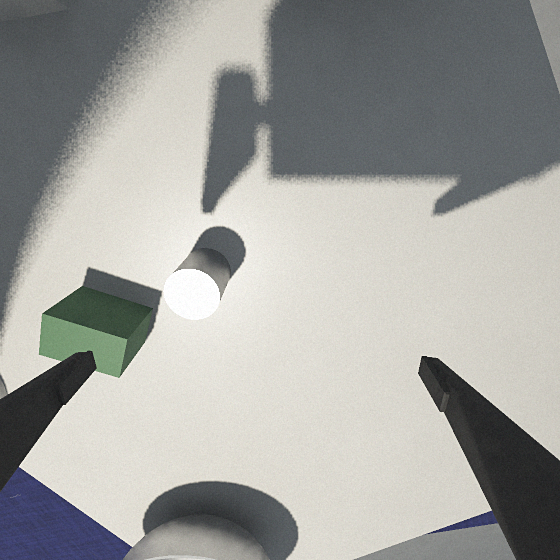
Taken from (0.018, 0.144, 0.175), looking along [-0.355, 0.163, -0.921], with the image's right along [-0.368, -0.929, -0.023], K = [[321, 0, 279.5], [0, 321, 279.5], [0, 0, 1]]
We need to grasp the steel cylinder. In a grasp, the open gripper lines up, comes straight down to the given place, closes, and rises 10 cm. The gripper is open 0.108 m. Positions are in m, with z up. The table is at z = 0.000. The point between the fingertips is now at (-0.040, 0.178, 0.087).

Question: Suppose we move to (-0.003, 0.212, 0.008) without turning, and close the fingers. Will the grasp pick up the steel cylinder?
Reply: No
